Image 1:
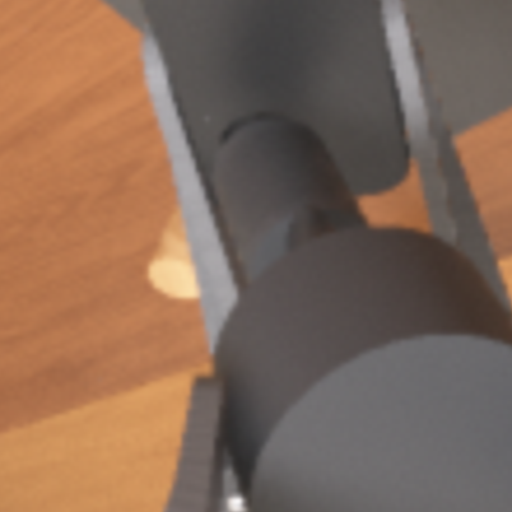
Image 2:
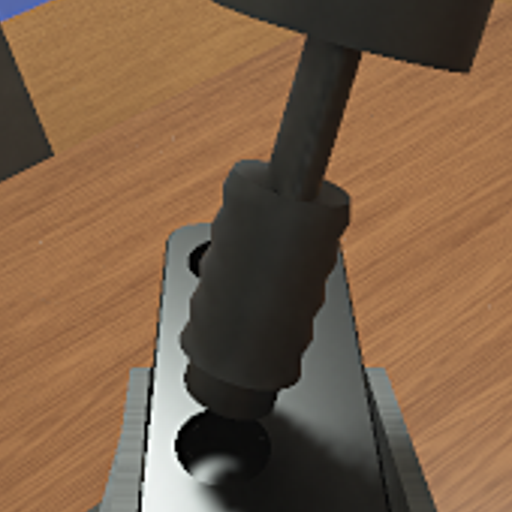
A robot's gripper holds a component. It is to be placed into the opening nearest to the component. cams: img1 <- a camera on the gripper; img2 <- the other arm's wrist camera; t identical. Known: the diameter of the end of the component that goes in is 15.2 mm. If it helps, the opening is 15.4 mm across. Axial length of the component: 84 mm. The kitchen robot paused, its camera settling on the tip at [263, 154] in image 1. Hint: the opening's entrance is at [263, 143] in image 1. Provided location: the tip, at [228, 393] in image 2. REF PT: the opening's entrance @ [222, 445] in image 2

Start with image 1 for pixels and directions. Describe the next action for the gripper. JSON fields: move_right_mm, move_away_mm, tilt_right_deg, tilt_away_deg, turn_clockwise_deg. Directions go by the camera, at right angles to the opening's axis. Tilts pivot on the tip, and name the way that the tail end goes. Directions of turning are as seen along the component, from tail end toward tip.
{"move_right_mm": 0.1, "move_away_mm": 4.4, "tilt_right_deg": -11, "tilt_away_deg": 19, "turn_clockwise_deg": 0}
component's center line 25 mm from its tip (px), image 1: [296, 225]
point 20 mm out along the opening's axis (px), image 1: [265, 230]
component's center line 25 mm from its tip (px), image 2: [271, 251]
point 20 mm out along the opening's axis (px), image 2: [224, 351]
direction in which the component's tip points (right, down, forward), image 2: [-0.26, 0.94, 0.21]
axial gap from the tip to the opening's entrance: 6.9 mm
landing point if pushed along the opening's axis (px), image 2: [227, 423]
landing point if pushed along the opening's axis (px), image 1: [262, 125]
